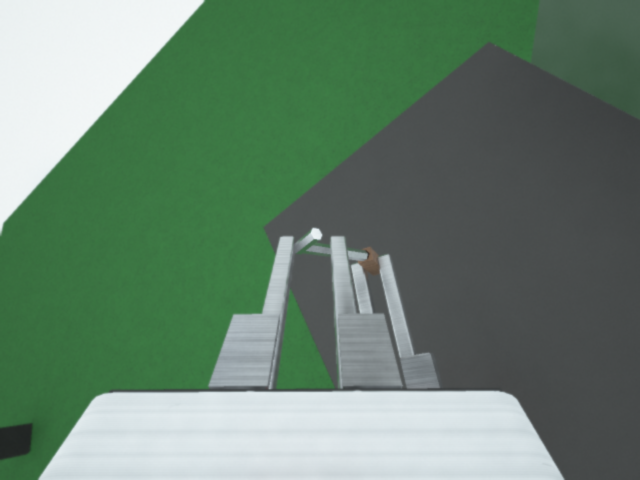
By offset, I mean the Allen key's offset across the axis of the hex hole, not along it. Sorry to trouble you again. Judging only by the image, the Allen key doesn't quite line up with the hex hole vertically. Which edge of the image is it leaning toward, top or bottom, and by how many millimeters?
Bottom, 2 mm
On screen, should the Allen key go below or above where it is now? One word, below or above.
above
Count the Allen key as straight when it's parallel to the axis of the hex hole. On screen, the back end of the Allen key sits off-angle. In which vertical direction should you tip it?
Up
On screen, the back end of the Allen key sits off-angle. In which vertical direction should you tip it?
Up
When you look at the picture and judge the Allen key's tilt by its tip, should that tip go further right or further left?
The tip should go further left.
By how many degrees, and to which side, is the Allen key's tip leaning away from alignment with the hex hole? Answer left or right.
31 degrees, right
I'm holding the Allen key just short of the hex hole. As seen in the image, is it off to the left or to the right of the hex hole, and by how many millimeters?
To the right, 1 mm
